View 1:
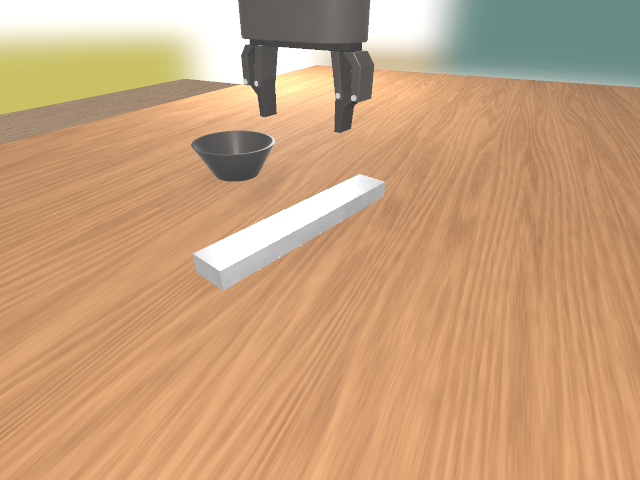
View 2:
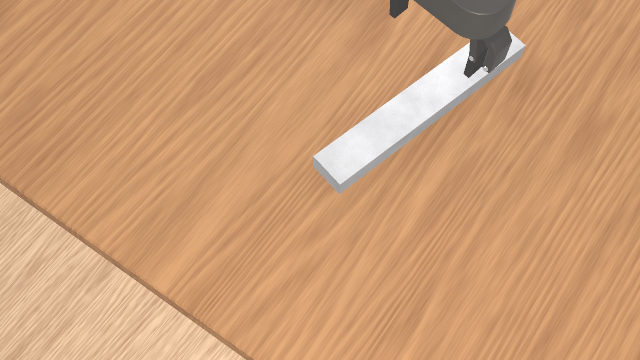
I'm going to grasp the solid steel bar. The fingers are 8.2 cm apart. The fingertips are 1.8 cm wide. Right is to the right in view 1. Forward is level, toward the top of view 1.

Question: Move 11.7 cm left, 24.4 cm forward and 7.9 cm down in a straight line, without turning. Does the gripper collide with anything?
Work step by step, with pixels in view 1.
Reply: Path of the gripper's tip: (303, 122) to (236, 133)
Height above the table: 11.3 cm to 3.4 cm
After 23.8 cm, a finger hits the bowl at (270, 136).
Answer: Yes
